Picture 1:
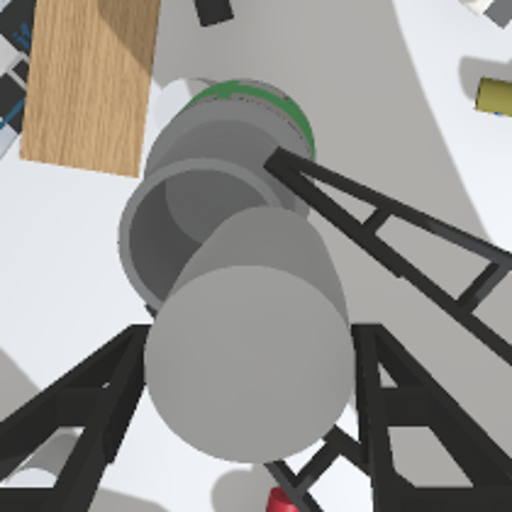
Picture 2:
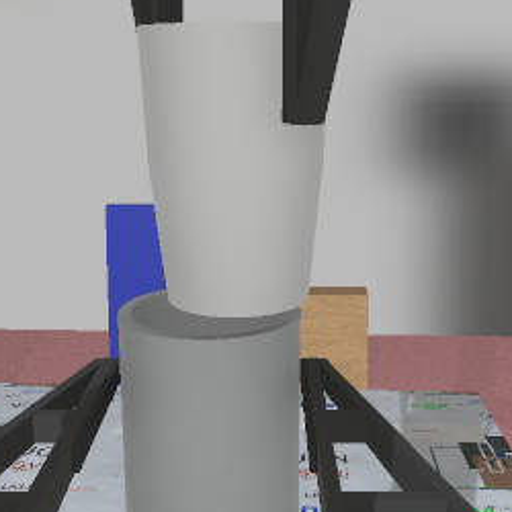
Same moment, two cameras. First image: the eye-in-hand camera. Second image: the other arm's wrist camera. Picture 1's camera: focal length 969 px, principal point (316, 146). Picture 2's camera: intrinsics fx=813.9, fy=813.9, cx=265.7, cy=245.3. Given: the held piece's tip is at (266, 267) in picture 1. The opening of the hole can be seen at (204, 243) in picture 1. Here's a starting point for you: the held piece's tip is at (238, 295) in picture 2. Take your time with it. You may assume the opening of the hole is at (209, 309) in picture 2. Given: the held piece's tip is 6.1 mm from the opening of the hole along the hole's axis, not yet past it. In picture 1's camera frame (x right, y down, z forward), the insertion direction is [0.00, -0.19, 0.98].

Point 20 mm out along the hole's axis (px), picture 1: (191, 275)
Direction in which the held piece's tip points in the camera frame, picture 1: [0.01, -0.20, 0.98]
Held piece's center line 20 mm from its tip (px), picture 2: (236, 181)
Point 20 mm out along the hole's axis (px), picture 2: (208, 205)
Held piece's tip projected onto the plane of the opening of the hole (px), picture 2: (238, 329)
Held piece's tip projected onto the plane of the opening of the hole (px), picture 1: (268, 257)
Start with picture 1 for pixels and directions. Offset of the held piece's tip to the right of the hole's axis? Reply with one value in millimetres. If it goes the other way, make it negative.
12.9
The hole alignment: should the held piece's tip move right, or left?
Left
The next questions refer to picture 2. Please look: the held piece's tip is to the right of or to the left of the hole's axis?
Right
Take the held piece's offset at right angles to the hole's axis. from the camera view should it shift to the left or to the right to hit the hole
to the left
